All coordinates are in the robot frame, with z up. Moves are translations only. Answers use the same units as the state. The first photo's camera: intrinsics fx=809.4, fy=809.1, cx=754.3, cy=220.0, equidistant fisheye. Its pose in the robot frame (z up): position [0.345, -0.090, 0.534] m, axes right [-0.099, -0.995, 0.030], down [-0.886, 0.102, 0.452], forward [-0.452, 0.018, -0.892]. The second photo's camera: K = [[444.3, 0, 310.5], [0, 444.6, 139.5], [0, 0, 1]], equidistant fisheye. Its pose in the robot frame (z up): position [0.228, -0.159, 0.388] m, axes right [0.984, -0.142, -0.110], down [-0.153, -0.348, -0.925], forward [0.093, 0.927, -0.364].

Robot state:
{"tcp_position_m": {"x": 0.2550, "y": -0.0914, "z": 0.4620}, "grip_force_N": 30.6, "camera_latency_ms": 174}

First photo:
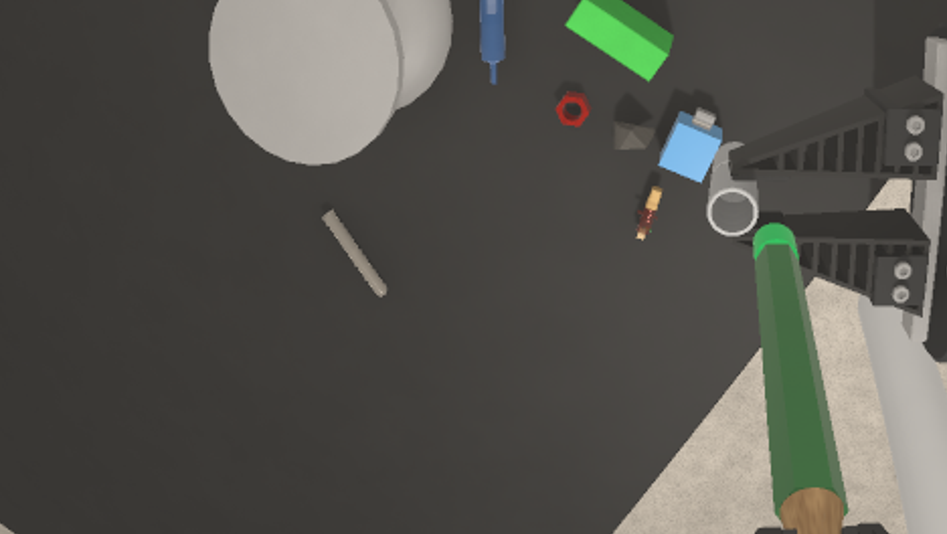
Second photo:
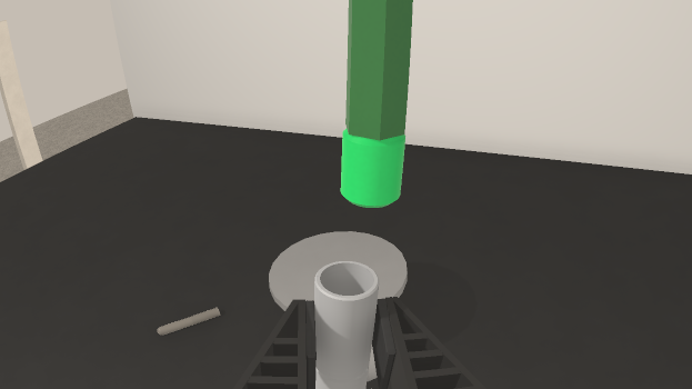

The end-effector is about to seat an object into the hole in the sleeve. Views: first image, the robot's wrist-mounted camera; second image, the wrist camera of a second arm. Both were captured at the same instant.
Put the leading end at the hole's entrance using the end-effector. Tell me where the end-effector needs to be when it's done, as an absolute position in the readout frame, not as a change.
{"x": 0.2511, "y": -0.0803, "z": 0.4346}
